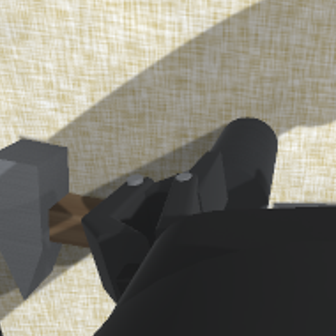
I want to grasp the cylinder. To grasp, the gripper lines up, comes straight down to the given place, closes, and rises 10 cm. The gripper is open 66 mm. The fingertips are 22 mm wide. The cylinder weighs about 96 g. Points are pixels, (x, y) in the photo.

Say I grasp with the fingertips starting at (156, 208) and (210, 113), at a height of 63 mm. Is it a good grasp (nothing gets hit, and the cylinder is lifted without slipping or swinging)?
No.
